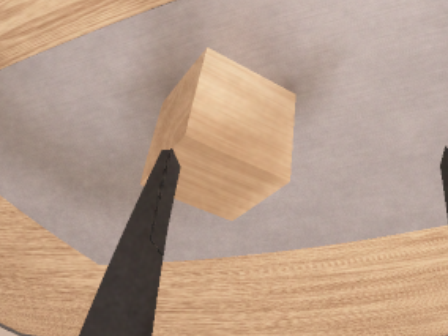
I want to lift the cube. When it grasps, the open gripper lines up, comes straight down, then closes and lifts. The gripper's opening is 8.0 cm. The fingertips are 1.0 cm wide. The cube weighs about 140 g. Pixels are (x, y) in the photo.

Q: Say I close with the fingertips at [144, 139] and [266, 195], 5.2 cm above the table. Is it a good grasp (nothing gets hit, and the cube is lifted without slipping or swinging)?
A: Yes
